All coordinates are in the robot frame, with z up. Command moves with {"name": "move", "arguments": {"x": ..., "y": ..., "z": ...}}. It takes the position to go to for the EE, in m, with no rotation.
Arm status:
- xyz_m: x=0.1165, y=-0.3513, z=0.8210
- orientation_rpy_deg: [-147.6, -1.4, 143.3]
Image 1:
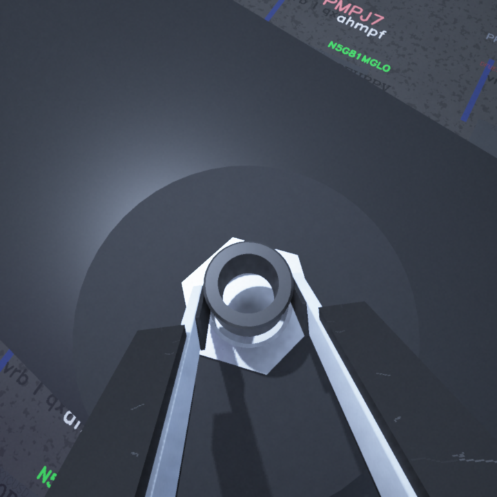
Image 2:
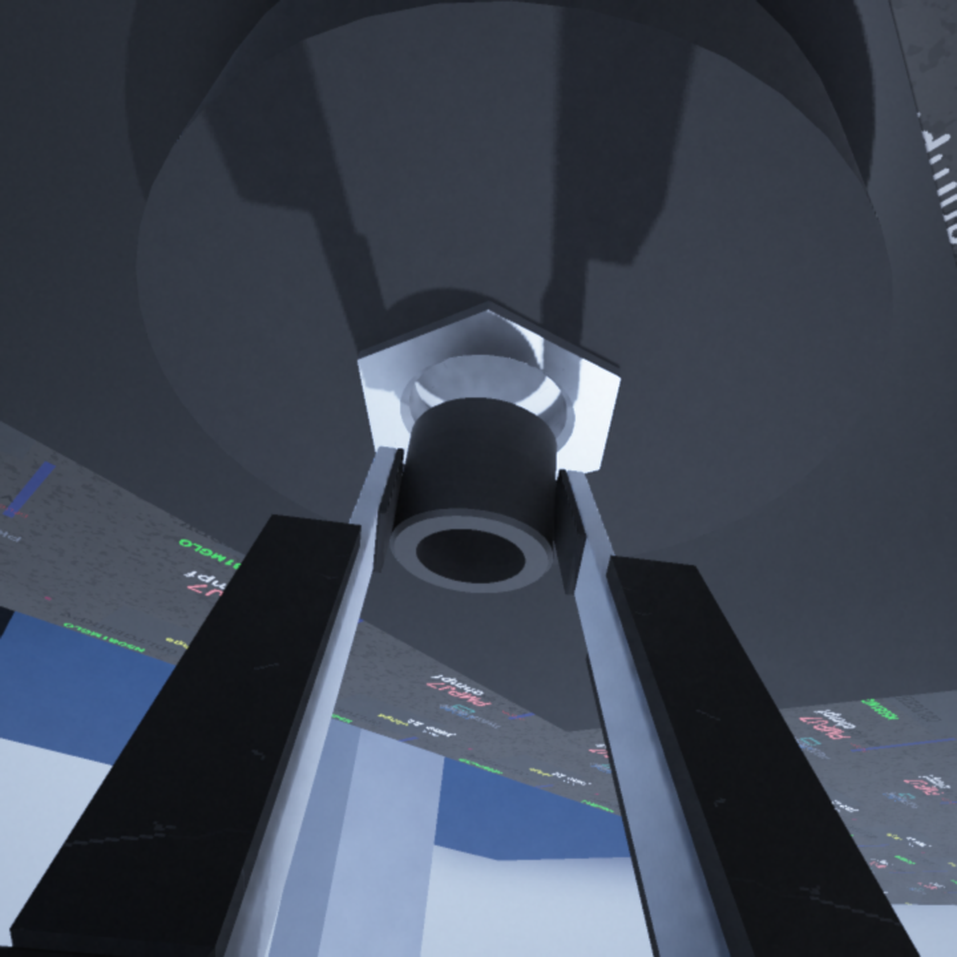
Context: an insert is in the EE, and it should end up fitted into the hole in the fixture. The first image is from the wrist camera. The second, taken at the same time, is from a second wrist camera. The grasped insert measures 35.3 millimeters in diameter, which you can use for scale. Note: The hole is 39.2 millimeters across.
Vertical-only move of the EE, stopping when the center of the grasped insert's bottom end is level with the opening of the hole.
{"name": "move", "arguments": {"x": 0.1165, "y": -0.3513, "z": 0.8123}}

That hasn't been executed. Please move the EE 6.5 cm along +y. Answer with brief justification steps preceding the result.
Now at x=0.1165, y=-0.3513, z=0.8210
Move by x=0.0000, y=0.0650, z=0.0000
x: 0.1165 + 0.0000 = 0.1165
y: -0.3513 + 0.0650 = -0.2863
z: 0.8210 + 0.0000 = 0.8210
Answer: {"name": "move", "arguments": {"x": 0.1165, "y": -0.2863, "z": 0.8210}}
